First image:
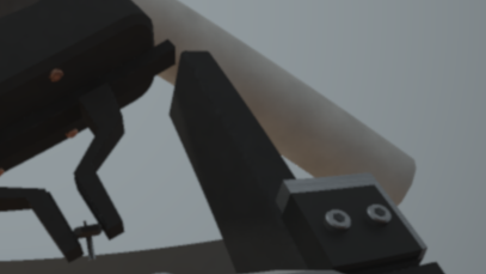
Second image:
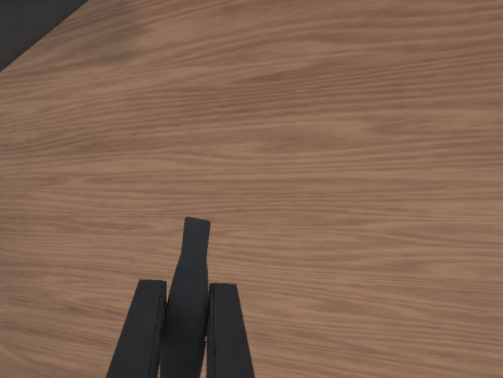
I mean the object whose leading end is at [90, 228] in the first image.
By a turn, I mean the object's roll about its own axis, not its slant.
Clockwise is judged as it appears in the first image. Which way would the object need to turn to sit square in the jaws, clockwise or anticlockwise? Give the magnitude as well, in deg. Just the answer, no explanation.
Anticlockwise, 19.2°
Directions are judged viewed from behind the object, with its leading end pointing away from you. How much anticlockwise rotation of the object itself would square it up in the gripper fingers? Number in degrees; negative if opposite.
-19.2
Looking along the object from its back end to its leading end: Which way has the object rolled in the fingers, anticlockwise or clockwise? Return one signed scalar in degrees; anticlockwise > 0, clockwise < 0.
+19.2
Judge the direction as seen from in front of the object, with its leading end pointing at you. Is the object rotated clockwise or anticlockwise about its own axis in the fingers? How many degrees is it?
Clockwise, 19.2°
